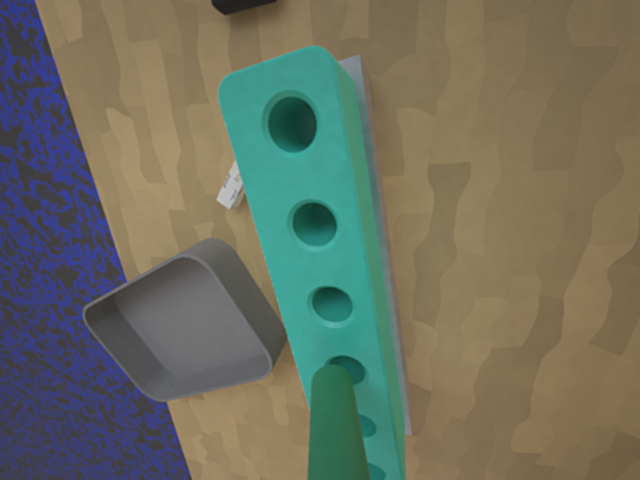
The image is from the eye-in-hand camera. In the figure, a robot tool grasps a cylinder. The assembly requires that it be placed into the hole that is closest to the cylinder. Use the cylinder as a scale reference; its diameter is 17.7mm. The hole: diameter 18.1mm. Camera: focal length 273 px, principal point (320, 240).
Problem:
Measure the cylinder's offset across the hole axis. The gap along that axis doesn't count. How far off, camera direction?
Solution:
3.6 mm too close to the camera.
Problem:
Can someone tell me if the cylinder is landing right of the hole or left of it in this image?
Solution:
It's landing left of it.
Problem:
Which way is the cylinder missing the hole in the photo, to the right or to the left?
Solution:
It's missing it to the left.
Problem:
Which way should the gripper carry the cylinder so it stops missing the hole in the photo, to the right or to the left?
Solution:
It should carry it to the right.
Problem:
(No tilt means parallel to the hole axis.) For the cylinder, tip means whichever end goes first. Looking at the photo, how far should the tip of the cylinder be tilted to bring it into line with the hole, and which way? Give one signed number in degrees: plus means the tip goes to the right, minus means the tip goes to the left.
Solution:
12°
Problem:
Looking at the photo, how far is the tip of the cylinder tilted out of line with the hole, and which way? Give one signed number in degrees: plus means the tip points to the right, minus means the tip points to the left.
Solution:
-12°
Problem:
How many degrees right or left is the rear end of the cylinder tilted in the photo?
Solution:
12° right.
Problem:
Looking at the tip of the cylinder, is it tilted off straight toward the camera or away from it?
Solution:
Away
